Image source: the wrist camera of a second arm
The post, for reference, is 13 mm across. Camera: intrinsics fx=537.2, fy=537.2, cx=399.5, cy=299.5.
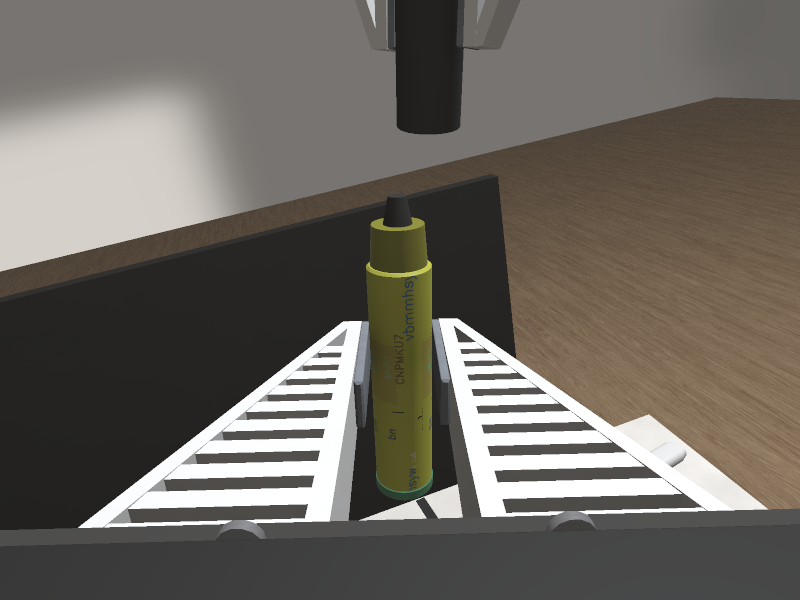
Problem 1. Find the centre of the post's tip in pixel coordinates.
(396, 195)

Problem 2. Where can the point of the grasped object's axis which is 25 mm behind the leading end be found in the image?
(430, 12)

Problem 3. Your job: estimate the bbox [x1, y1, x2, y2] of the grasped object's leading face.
[396, 119, 460, 134]

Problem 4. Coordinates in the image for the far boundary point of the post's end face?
(397, 193)

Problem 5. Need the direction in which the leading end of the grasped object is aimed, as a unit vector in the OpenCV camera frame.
[0.01, 0.86, 0.52]

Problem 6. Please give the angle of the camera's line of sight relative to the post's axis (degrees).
77.8°

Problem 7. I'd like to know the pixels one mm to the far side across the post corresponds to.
1.0

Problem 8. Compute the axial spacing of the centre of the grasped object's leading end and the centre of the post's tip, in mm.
11.4 mm

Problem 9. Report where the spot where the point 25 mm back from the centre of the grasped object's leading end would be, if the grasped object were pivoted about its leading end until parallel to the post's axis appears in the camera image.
(428, 12)

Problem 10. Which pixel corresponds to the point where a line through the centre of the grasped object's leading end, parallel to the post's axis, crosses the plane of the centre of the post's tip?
(428, 173)

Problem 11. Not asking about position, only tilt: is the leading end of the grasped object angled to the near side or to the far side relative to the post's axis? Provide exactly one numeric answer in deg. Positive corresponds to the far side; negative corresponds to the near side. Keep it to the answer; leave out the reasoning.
8.0

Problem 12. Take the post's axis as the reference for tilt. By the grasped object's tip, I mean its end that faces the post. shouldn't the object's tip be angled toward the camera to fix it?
yes

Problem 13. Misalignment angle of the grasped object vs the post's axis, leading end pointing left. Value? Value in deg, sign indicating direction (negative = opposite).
0.8

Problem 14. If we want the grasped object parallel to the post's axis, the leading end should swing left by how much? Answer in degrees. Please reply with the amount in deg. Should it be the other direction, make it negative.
-0.8

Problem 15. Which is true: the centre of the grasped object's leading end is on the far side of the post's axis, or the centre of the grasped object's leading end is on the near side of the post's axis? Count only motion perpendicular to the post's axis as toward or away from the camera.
far side
